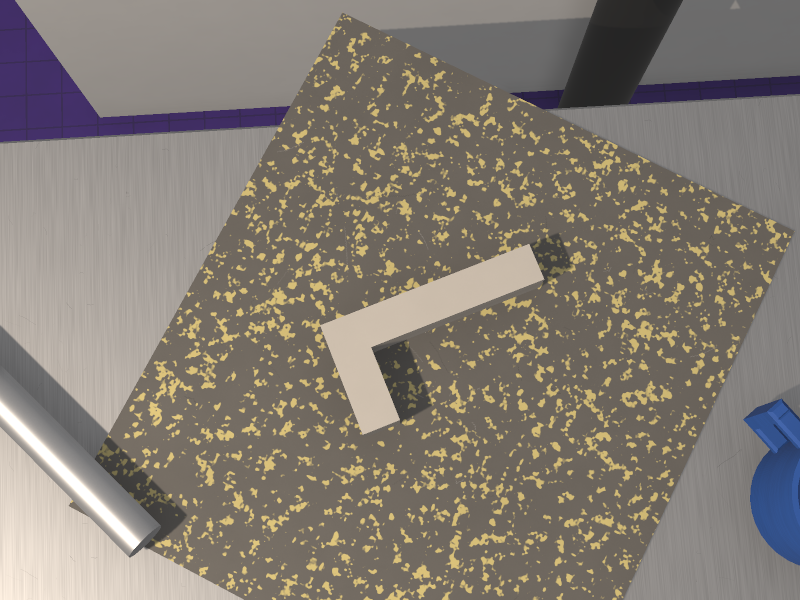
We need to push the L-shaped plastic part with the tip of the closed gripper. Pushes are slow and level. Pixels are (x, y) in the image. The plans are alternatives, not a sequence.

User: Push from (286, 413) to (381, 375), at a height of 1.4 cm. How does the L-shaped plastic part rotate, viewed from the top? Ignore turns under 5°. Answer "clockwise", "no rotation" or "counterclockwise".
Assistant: counterclockwise

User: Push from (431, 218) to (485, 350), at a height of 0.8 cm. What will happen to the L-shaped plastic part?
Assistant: It slides, and turns clockwise by about 40° (seen from above).

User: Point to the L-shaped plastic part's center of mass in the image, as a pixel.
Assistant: (415, 328)

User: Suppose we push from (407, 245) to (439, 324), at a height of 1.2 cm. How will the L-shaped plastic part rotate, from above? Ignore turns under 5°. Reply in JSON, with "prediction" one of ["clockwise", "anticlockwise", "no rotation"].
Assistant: {"prediction": "clockwise"}

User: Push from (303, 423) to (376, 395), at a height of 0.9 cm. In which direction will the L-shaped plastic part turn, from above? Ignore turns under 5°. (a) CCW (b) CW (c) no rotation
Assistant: a

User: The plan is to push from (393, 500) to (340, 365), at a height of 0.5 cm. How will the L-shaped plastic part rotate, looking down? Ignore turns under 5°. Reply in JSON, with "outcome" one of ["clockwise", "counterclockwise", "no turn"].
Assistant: {"outcome": "clockwise"}

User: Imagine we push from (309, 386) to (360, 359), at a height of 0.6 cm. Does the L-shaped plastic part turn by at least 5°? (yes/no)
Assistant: no

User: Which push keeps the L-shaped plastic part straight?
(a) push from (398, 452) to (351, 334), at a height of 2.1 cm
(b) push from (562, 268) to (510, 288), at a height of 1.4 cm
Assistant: (b)

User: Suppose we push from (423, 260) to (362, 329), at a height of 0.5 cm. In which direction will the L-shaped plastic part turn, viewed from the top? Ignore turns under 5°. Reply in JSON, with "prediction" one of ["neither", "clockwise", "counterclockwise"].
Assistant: {"prediction": "counterclockwise"}

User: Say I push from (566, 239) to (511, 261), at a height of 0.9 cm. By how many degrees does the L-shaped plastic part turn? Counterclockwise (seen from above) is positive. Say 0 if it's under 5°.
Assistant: 0

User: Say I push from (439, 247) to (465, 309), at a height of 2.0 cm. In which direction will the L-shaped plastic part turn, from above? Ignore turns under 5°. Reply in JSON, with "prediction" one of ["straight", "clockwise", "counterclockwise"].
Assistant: {"prediction": "clockwise"}

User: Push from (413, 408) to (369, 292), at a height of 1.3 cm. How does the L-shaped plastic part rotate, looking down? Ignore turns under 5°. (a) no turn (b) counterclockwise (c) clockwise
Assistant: c
